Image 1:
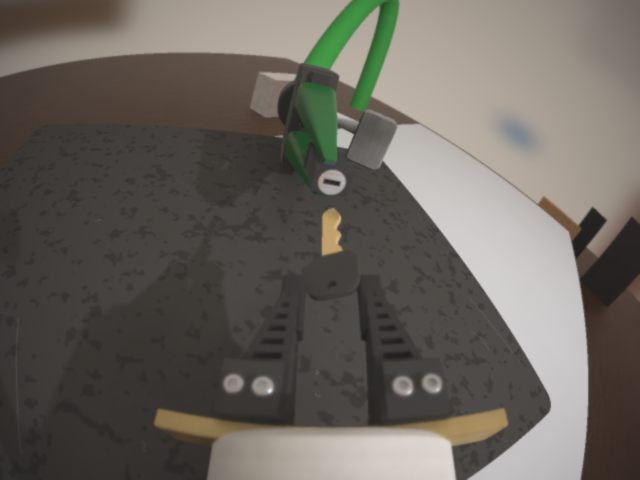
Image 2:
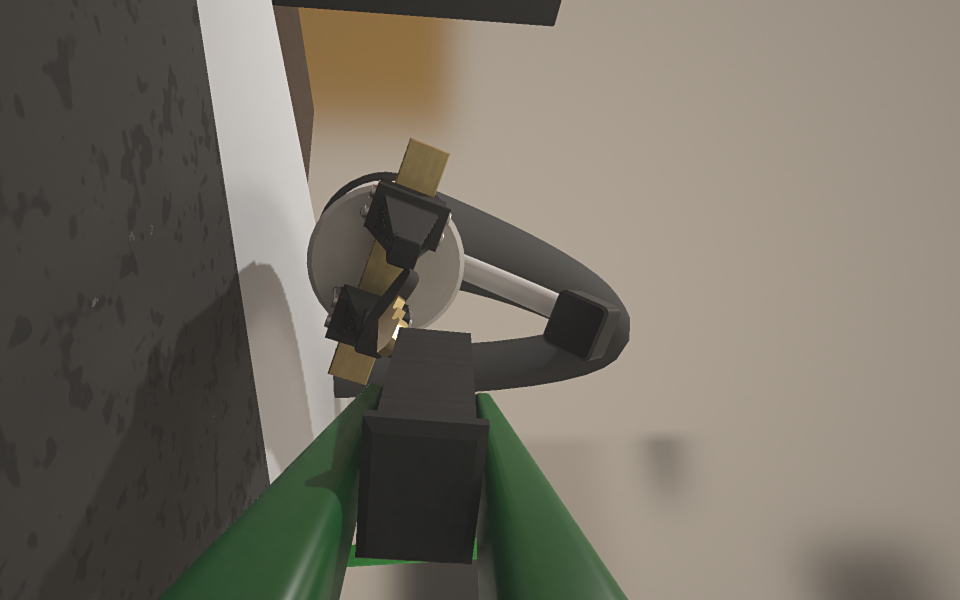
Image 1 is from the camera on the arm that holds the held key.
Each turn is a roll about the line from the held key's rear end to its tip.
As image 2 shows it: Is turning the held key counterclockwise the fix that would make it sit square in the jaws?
Yes
